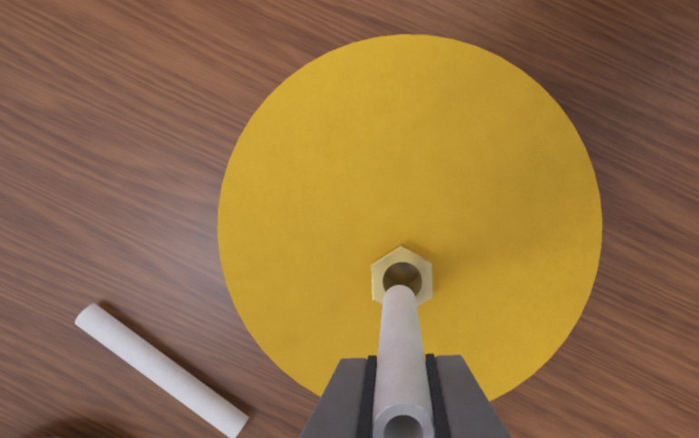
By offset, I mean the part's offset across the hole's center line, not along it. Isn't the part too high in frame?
No
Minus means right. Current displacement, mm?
0.9 mm
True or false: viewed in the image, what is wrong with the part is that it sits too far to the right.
False
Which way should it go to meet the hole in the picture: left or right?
Right
